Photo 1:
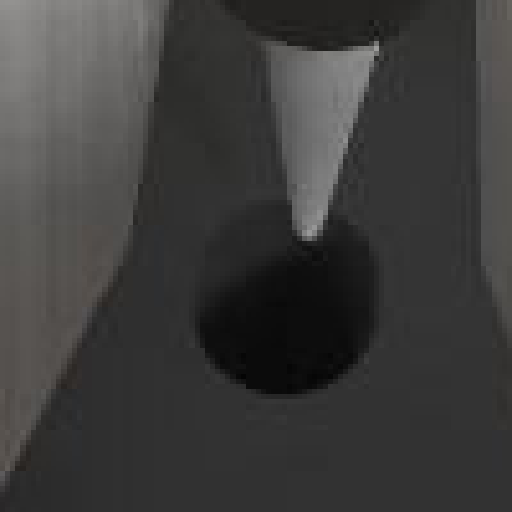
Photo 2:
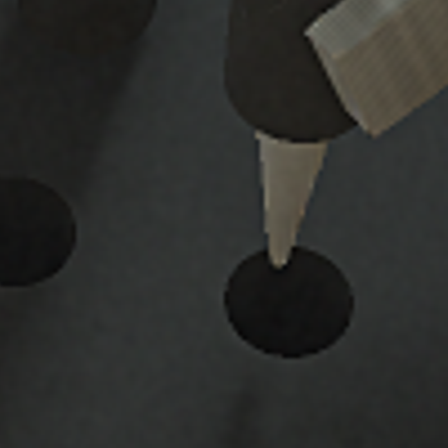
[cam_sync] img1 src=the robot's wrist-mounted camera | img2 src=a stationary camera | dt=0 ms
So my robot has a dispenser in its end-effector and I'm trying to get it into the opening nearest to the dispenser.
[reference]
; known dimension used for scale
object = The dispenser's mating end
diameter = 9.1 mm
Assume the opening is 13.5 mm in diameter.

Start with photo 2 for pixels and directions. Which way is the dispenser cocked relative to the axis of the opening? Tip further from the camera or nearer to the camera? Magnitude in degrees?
0 degrees
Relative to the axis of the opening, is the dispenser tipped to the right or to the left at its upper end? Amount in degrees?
0 degrees
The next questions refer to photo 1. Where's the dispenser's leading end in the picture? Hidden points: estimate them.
(308, 224)
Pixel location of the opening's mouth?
(286, 293)
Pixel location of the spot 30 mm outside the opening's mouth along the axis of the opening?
(298, 77)
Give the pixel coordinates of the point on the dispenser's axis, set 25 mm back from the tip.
(321, 32)
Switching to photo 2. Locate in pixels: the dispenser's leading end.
(279, 258)
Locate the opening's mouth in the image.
(288, 301)
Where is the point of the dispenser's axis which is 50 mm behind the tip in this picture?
(308, 7)
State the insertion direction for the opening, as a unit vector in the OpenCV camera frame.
[0.07, 0.54, 0.84]
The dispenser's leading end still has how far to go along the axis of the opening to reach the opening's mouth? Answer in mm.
8.6 mm
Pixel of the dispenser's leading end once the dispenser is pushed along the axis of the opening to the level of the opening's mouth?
(274, 298)
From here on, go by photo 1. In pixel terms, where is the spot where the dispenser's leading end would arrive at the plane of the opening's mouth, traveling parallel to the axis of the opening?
(304, 280)
